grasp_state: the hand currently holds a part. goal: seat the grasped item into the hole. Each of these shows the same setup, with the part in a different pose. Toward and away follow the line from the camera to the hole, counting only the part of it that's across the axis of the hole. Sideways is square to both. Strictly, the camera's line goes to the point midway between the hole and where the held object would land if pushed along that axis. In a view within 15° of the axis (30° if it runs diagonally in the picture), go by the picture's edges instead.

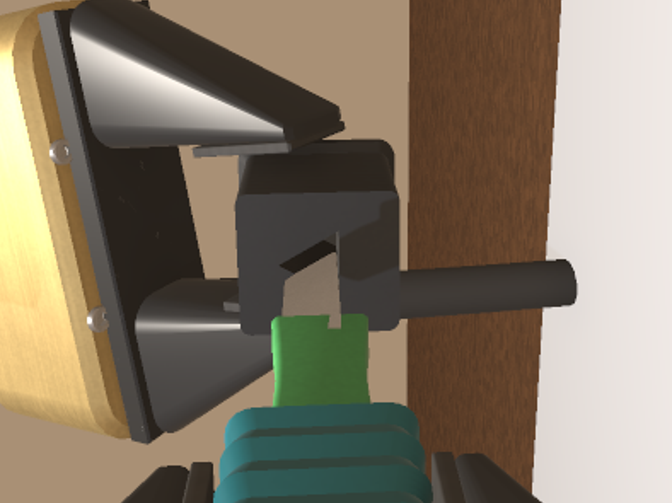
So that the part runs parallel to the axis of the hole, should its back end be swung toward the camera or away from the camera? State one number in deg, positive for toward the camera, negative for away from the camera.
0
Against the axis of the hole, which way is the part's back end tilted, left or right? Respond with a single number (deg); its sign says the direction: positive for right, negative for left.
0
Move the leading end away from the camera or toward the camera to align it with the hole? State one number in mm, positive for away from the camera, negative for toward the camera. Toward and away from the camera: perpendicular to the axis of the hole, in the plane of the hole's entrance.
0.0
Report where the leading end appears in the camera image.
(319, 274)
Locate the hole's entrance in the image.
(319, 264)
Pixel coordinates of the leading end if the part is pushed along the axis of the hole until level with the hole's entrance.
(319, 264)

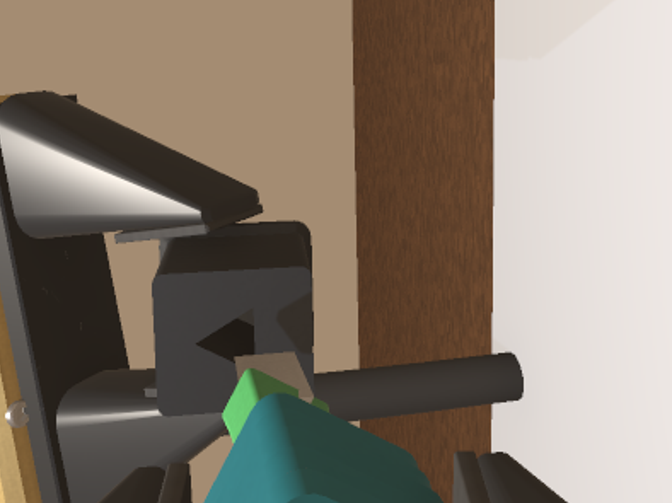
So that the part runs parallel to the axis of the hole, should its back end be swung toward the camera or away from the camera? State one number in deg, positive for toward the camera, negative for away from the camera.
-8
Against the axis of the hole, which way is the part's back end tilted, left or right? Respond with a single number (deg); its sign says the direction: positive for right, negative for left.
4
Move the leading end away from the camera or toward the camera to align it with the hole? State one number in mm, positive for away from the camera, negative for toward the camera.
-0.7
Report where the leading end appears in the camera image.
(263, 367)
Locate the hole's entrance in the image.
(234, 341)
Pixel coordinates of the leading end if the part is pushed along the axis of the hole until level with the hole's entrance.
(263, 345)

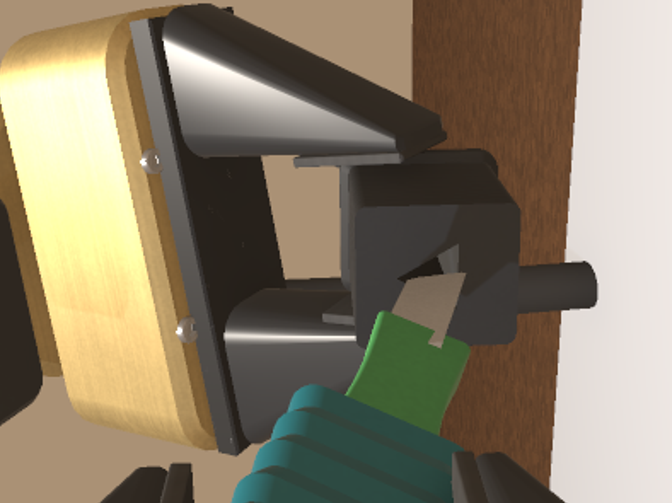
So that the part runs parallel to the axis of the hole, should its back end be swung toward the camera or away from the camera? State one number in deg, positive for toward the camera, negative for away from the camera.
-8
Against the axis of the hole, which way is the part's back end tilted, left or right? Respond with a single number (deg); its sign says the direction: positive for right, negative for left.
-17
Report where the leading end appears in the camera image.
(442, 287)
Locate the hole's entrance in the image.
(437, 277)
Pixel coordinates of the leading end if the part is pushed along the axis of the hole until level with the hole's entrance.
(439, 277)

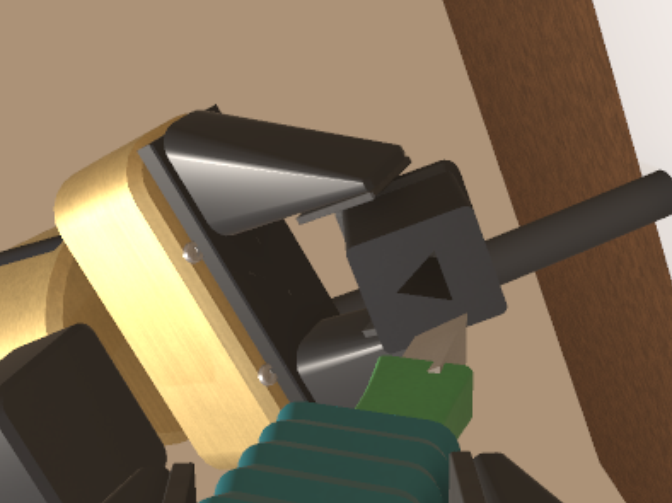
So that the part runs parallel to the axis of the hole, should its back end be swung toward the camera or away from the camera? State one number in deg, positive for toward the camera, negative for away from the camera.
-16
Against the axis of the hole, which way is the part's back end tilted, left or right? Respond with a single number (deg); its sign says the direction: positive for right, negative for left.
-16
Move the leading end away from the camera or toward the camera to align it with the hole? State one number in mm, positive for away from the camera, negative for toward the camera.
5.6
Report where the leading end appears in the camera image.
(451, 336)
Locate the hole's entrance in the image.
(427, 281)
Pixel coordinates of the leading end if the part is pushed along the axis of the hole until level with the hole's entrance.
(423, 253)

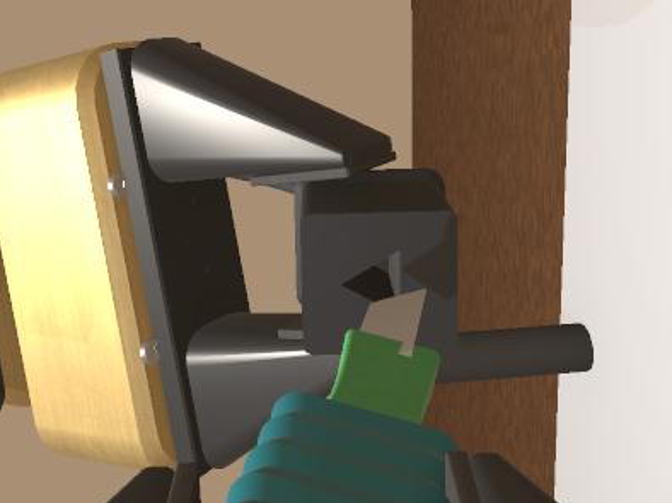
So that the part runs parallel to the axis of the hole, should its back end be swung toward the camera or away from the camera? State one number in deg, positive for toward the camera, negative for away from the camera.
-3
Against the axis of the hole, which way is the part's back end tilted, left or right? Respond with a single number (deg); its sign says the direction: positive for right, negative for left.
-12
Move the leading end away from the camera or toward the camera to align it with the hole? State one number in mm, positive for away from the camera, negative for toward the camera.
-1.5
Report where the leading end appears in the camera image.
(405, 307)
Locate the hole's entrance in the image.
(380, 283)
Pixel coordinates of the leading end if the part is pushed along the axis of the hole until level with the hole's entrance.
(399, 288)

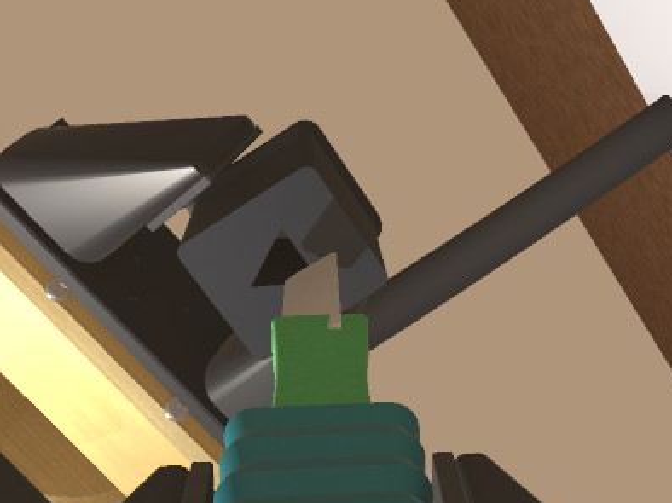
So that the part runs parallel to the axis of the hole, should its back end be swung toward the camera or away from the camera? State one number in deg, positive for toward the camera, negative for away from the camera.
1
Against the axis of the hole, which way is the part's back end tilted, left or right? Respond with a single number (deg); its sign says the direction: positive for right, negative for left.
-1
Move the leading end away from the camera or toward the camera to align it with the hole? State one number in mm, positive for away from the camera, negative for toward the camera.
0.3
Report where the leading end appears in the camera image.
(319, 274)
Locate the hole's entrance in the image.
(284, 265)
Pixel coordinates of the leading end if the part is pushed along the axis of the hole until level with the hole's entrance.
(318, 263)

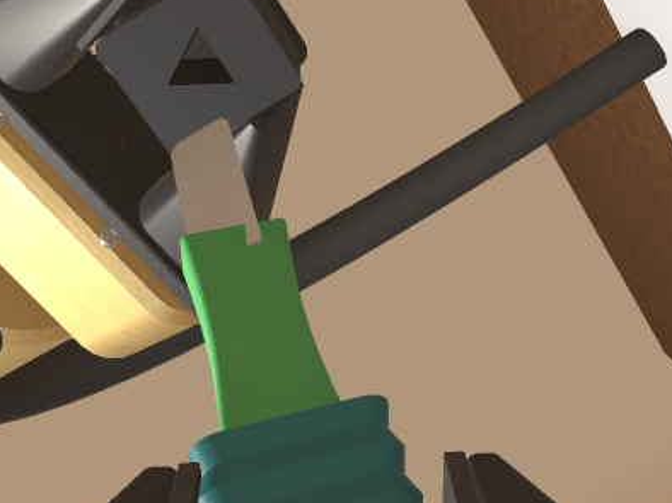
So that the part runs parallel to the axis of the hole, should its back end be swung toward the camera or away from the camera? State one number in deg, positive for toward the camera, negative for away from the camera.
17
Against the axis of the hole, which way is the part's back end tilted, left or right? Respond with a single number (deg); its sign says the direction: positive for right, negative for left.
21
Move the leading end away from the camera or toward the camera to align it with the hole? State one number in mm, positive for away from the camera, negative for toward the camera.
-3.3
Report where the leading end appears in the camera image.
(206, 138)
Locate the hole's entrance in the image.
(199, 65)
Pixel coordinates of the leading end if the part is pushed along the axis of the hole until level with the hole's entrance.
(220, 94)

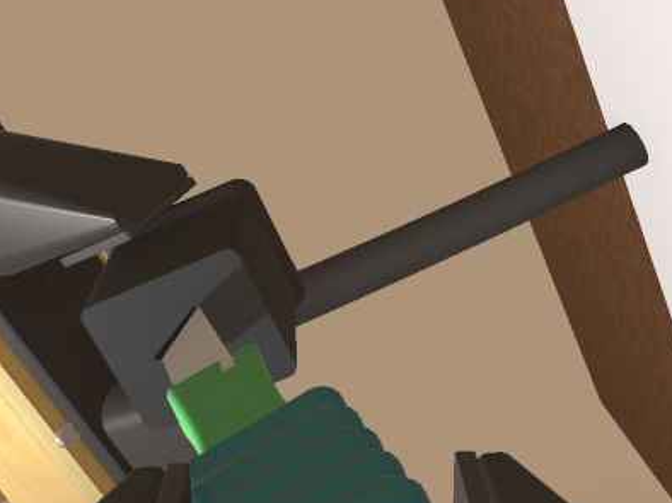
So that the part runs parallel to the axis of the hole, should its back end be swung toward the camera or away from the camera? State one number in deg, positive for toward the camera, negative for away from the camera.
-16
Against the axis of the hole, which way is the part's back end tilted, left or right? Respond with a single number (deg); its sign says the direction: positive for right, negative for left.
15
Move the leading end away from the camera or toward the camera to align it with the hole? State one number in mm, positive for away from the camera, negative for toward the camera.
1.8
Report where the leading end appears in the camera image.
(192, 336)
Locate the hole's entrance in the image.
(191, 343)
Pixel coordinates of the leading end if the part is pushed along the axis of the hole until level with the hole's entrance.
(193, 332)
